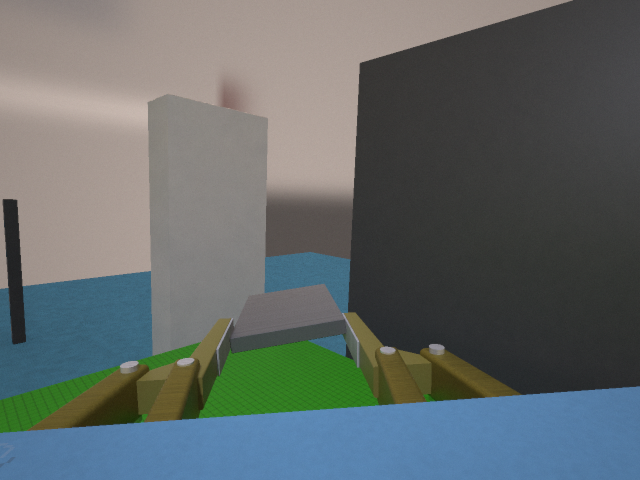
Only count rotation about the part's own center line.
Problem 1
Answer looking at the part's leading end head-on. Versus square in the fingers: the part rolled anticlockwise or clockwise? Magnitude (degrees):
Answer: 7 degrees clockwise

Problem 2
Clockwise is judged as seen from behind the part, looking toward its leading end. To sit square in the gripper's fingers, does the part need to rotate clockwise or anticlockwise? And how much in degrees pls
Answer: 7 degrees clockwise

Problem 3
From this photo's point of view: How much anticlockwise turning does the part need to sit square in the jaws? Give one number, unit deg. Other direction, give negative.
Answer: -7
